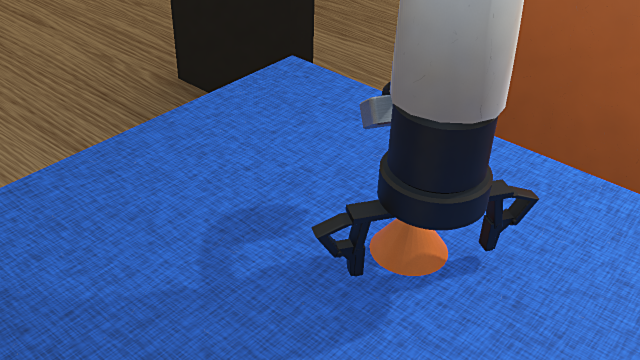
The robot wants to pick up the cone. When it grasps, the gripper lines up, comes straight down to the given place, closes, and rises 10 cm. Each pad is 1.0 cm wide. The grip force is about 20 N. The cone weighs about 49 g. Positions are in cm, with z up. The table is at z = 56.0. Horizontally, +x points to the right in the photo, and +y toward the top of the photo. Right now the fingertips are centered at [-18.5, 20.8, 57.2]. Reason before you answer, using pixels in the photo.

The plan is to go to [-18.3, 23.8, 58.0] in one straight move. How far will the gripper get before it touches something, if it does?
Path of the gripper's tip: [422, 258] to [421, 227]
Height above the table: 1.2 cm to 2.0 cm
Nothing is in the way.
Answer: All the way
